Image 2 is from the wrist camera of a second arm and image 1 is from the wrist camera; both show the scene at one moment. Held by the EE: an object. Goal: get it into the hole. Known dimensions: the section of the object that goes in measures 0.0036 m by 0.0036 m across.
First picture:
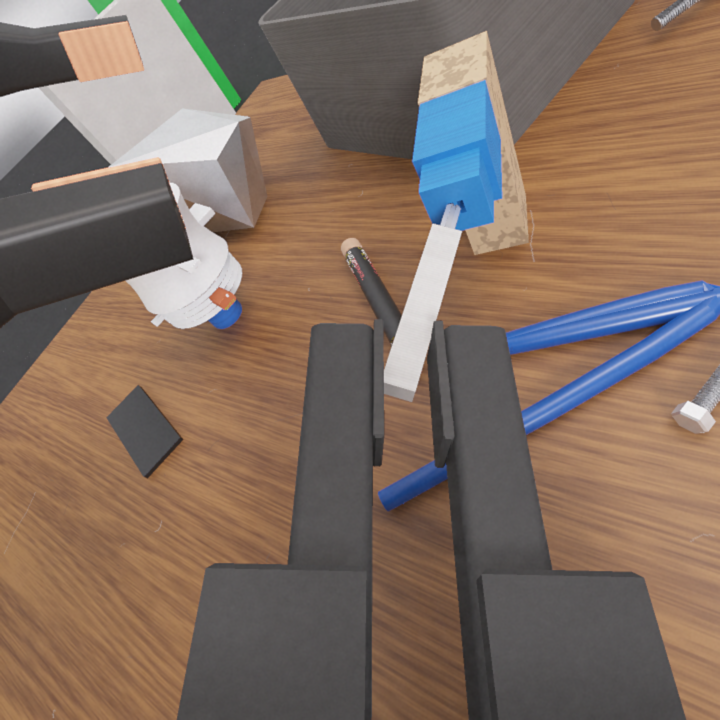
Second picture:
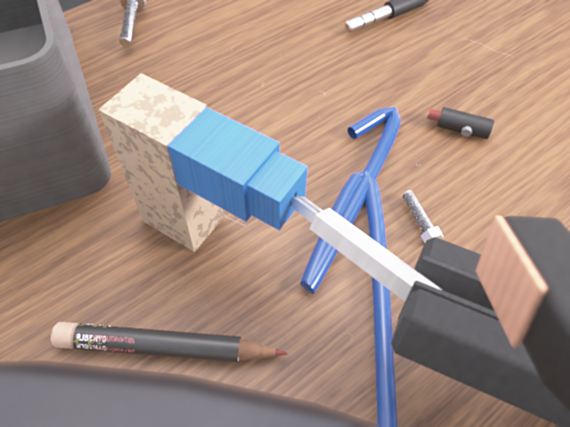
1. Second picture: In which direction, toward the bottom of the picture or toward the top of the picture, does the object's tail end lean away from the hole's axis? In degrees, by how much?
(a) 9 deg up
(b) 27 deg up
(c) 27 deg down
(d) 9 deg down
d

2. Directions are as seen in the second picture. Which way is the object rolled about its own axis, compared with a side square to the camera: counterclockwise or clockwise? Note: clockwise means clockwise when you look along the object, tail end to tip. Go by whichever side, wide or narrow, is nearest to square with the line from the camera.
counterclockwise

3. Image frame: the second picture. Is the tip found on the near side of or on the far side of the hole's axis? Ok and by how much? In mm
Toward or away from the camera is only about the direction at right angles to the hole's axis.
1.1 mm to the near side

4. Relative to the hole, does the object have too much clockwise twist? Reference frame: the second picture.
Yes.

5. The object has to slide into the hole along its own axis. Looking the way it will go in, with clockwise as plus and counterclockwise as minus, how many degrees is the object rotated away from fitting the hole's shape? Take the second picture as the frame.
+28°

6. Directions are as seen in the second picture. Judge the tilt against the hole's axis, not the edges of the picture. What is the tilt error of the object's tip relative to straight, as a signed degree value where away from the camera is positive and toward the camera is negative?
+6°

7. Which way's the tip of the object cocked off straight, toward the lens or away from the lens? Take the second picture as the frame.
Away
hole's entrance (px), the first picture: (457, 207)
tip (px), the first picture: (454, 206)
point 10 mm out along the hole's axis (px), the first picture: (455, 234)
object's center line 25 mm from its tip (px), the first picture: (431, 278)
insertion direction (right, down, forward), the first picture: [0.14, -0.83, 0.54]
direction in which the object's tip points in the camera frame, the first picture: [0.30, -0.83, 0.46]
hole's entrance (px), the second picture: (293, 199)
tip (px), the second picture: (293, 199)
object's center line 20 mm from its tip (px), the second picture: (344, 236)
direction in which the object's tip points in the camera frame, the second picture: [-0.73, -0.57, 0.38]
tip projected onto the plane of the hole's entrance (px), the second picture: (292, 198)
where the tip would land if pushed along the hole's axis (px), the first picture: (454, 205)
